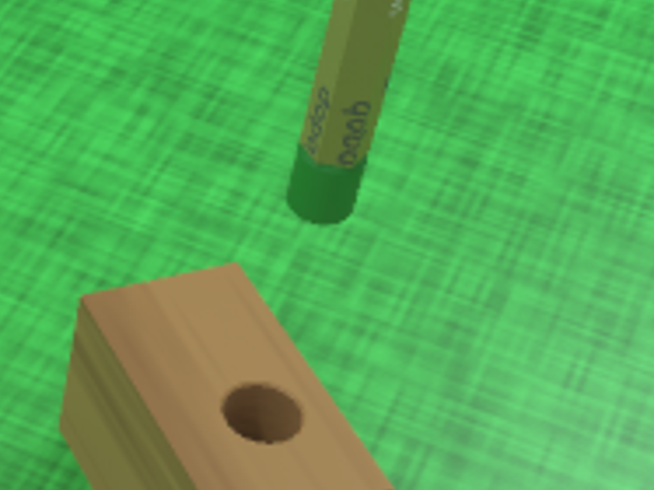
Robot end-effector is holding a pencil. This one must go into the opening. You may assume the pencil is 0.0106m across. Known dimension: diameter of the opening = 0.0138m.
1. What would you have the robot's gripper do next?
It's lined up and straight, so slide it straight in.
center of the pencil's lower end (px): [318, 206]
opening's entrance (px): [263, 411]
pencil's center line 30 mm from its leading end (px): [359, 49]
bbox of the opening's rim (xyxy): [223, 383, 303, 441]
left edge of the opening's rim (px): [223, 401]
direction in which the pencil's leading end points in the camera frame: [-0.06, 0.69, 0.73]
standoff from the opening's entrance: 45.0 mm
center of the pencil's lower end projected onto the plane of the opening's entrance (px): [264, 408]
